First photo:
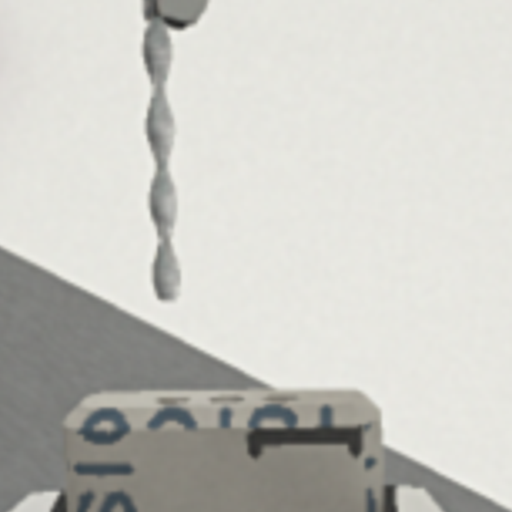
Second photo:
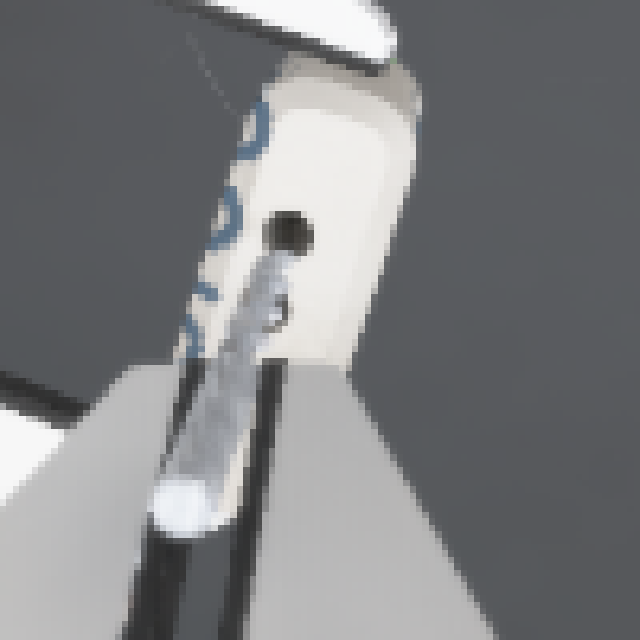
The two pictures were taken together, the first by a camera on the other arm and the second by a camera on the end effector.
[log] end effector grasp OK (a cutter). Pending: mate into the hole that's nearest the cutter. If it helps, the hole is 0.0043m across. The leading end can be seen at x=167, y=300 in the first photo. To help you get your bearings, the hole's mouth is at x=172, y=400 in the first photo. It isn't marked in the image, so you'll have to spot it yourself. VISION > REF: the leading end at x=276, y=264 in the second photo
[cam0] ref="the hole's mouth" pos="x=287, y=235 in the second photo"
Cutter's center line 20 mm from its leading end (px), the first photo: x=160, y=125
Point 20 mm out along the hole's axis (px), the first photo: x=165, y=230
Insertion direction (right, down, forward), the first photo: [0.02, 0.99, 0.16]
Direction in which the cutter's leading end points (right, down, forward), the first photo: [0.02, 0.99, 0.16]
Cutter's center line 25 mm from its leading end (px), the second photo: x=246, y=341
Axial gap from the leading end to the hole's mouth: 0.0119 m
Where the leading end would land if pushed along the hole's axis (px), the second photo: x=287, y=234
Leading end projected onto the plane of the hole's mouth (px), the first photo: x=171, y=400
